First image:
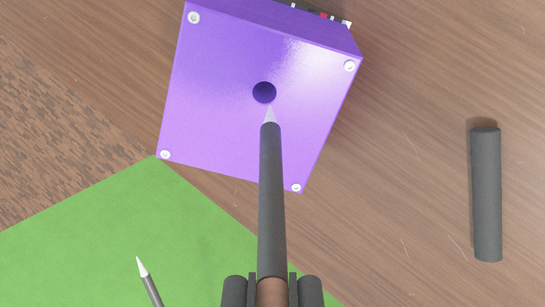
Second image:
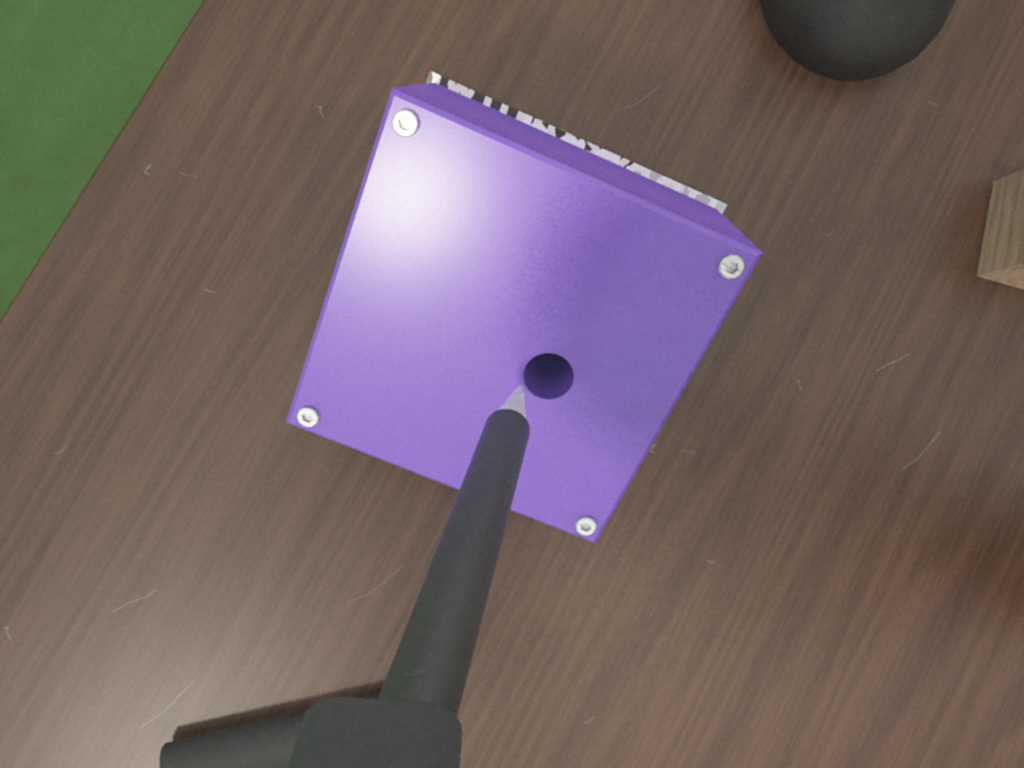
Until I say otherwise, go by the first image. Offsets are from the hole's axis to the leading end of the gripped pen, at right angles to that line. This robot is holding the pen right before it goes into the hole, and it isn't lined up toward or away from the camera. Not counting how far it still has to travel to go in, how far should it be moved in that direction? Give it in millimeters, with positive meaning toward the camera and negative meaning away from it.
+6.5 mm

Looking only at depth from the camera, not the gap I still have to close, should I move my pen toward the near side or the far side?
Toward the near side.

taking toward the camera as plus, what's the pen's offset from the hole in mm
-6.5 mm

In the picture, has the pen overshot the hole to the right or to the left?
It has overshot to the right.

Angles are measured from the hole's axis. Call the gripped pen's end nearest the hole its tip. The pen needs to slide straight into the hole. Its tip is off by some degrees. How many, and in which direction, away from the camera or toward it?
4 degrees, toward the camera.

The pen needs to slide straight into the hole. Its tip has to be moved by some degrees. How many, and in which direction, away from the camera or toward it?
4 degrees, away from the camera.
